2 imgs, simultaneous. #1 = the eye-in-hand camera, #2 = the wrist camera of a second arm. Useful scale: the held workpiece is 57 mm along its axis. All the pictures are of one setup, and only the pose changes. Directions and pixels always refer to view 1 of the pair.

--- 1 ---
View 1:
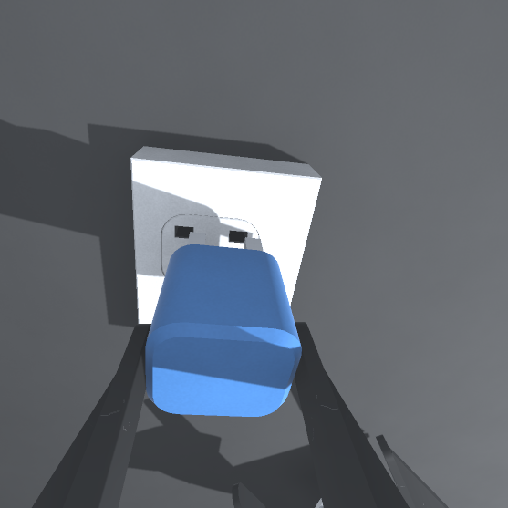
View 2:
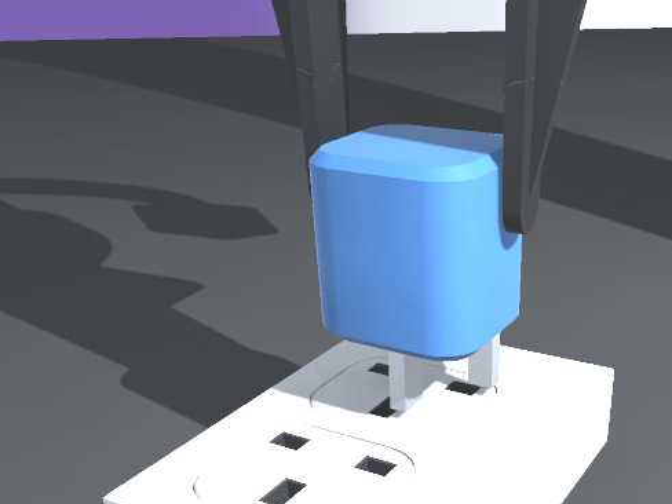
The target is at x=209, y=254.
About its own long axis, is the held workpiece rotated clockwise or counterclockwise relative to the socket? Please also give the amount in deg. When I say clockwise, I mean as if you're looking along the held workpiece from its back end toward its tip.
1° clockwise
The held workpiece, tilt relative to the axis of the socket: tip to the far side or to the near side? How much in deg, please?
1° to the near side
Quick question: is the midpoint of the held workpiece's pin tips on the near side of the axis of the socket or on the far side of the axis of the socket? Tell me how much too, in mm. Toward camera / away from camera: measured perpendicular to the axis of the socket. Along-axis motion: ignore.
0.4 mm to the far side
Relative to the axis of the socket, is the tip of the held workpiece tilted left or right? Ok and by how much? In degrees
0°
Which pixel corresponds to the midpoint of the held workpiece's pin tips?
x=222, y=258
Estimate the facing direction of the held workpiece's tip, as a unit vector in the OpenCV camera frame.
[-0.05, -0.49, 0.87]
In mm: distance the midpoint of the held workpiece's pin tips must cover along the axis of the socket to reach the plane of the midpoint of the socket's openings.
2.3 mm

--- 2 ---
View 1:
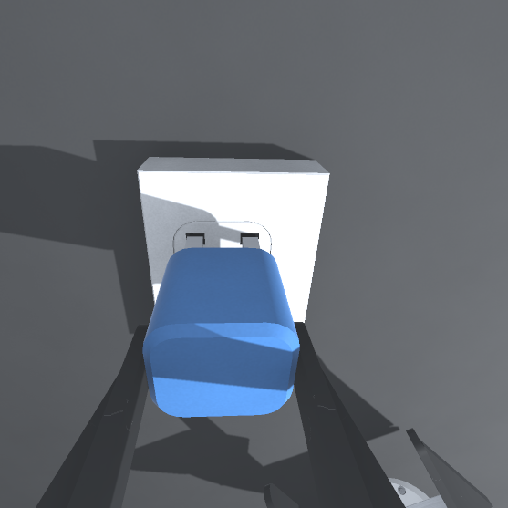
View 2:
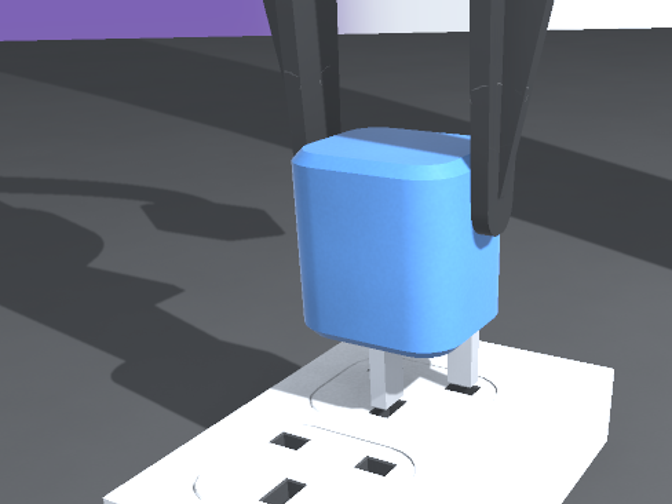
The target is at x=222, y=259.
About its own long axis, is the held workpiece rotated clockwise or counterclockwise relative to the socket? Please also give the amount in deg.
0°
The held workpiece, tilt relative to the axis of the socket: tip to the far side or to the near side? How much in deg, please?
0°
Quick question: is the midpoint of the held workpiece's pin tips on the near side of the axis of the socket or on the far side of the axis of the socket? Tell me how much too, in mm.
0.0 mm
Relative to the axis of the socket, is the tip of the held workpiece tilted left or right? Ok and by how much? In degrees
0°
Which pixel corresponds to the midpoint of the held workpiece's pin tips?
x=222, y=260
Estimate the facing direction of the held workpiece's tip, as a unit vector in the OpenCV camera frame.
[-0.05, -0.47, 0.88]
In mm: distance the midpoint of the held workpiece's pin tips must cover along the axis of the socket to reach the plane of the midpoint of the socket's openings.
1.3 mm

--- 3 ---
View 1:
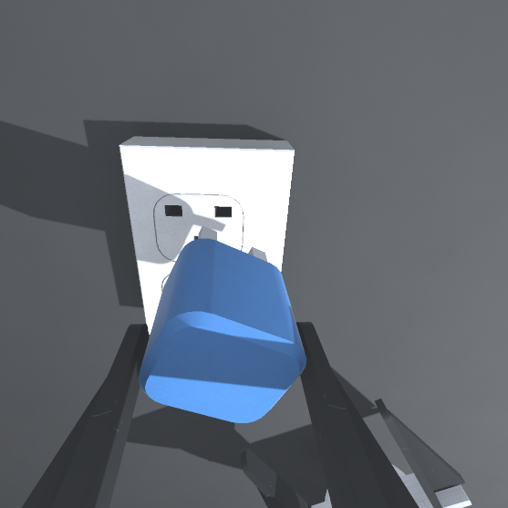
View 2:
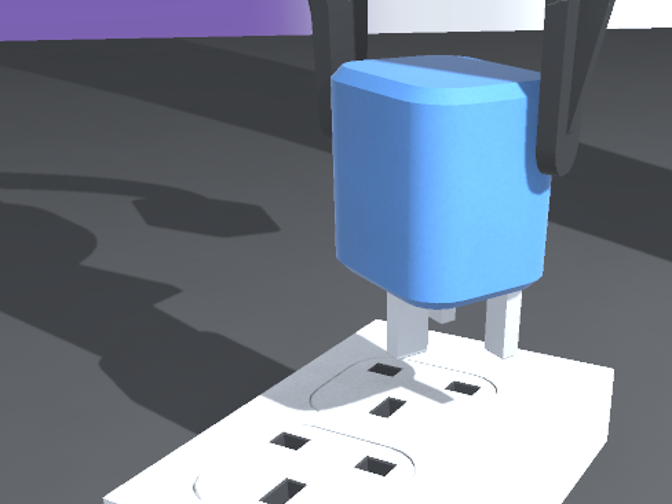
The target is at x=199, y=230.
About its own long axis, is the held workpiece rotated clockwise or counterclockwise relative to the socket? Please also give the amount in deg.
25° clockwise
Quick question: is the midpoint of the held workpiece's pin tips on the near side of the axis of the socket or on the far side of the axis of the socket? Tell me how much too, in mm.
3.5 mm to the far side
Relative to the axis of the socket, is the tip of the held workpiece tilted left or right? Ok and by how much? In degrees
2° left
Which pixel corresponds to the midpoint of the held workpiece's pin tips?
x=222, y=260
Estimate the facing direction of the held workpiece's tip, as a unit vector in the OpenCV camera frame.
[-0.05, -0.47, 0.88]
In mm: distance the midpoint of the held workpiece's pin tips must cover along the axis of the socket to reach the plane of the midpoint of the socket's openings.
17.3 mm

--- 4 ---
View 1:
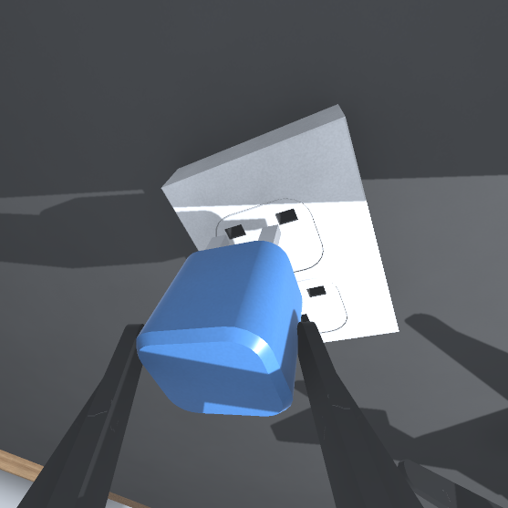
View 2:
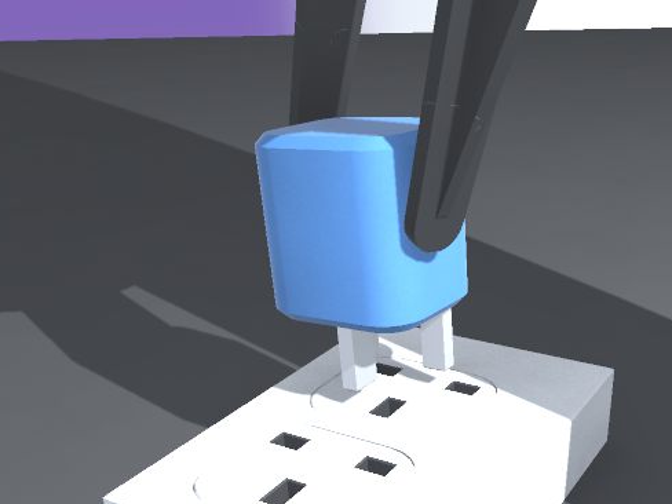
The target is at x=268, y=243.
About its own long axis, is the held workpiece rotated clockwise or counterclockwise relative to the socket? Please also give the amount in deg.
3° clockwise
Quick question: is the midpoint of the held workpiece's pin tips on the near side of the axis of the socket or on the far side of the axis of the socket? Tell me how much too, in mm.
3.7 mm to the far side
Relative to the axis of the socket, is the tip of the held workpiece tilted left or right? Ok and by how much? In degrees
5° right
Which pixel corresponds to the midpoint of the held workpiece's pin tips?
x=253, y=254
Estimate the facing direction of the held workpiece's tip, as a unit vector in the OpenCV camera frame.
[0.23, -0.54, 0.81]
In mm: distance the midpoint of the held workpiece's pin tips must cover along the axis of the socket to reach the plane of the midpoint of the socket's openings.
4.1 mm

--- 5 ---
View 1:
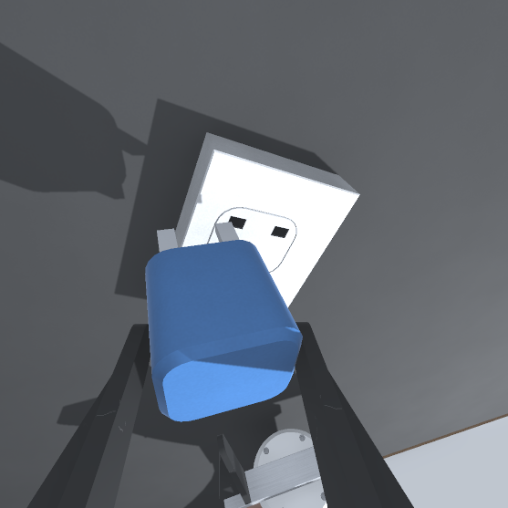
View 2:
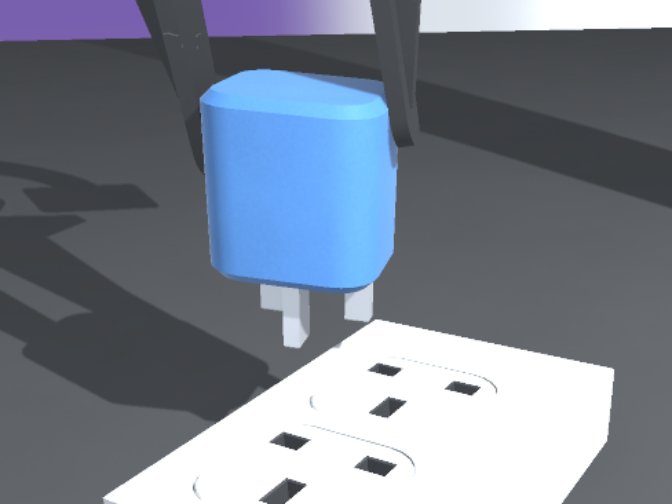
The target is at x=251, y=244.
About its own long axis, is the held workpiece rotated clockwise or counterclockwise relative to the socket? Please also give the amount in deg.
19° counterclockwise
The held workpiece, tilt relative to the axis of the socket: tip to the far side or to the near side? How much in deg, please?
2° to the near side
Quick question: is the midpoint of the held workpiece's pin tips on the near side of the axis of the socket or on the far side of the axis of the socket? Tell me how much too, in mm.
15.0 mm to the near side
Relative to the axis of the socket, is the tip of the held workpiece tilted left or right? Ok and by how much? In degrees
4° left
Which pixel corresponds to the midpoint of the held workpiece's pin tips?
x=195, y=248
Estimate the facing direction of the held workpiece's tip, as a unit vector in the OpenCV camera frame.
[-0.28, -0.59, 0.76]
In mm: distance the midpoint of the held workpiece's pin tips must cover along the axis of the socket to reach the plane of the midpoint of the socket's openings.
11.5 mm
